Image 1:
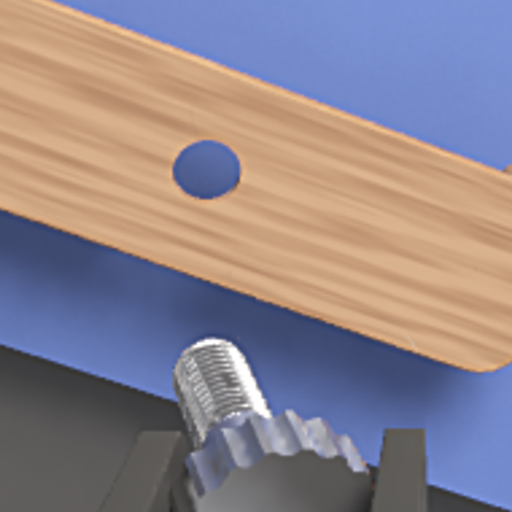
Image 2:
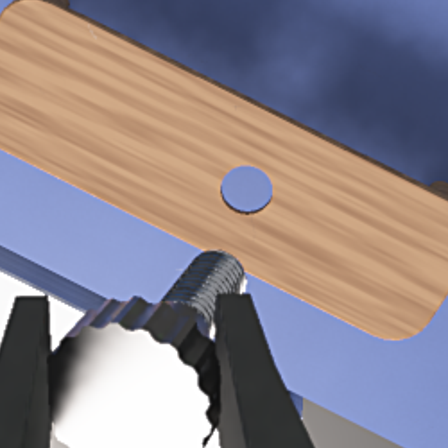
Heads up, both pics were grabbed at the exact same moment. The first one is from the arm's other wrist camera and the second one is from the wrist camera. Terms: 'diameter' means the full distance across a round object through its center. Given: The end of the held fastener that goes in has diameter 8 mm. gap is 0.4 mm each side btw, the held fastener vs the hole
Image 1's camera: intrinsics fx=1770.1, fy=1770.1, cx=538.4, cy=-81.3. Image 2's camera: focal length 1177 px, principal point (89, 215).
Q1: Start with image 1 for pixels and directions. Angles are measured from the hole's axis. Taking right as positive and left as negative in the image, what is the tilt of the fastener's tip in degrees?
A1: -11°

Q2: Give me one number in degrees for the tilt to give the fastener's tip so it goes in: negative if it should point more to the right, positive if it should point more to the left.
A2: -11°

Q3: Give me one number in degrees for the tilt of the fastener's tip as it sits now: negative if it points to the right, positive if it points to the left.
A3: +11°

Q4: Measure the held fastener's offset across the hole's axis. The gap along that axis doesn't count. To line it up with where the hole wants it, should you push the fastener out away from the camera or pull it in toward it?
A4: Pull in
